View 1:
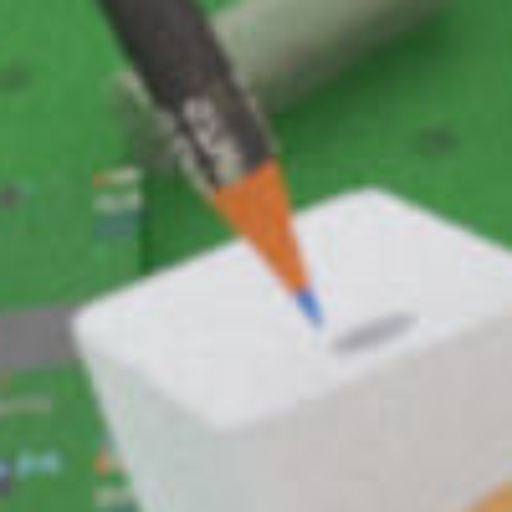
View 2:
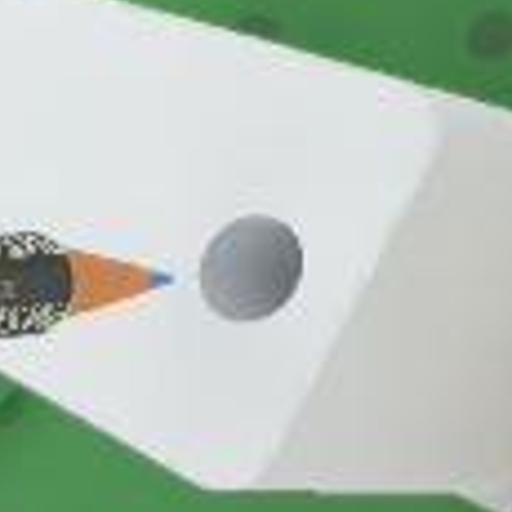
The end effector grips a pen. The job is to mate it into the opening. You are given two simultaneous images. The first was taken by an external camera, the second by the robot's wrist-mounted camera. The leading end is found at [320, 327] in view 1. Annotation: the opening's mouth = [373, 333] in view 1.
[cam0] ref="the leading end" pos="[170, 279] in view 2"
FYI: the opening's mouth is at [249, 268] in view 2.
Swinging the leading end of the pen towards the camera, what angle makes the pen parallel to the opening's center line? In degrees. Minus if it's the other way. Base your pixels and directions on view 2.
-3.2
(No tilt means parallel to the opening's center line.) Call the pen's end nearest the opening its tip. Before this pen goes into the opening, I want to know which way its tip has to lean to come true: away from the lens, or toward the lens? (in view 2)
Away from the lens
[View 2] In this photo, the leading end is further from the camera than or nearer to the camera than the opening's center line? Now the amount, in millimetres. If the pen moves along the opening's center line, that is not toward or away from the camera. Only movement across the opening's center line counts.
Further, 7.4 mm
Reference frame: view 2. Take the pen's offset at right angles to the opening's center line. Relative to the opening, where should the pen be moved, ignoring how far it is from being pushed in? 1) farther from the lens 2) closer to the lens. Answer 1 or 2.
2
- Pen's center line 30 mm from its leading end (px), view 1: [194, 89]
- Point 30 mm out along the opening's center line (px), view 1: [280, 78]
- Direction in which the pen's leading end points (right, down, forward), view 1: [0.46, 0.87, 0.18]
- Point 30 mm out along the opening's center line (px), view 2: [53, 238]
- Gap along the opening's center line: 1.2 mm
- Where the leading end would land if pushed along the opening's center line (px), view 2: [177, 280]
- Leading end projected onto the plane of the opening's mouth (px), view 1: [323, 336]
